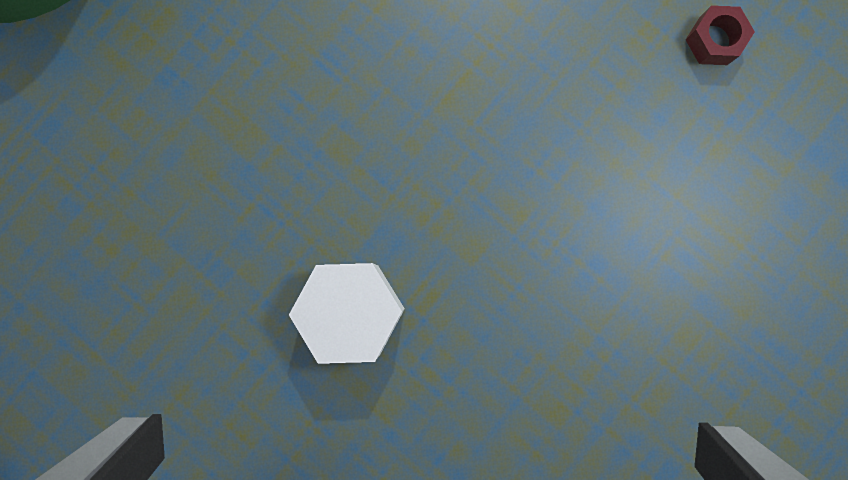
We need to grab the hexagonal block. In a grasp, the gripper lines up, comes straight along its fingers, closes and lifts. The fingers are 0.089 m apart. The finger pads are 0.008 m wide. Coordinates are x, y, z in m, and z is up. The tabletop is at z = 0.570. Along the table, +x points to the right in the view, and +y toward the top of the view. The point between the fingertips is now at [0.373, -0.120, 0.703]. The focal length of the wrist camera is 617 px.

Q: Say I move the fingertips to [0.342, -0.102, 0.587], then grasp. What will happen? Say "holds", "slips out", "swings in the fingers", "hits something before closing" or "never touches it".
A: holds

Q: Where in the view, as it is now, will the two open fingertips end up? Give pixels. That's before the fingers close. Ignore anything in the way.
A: [219, 305] and [468, 308]
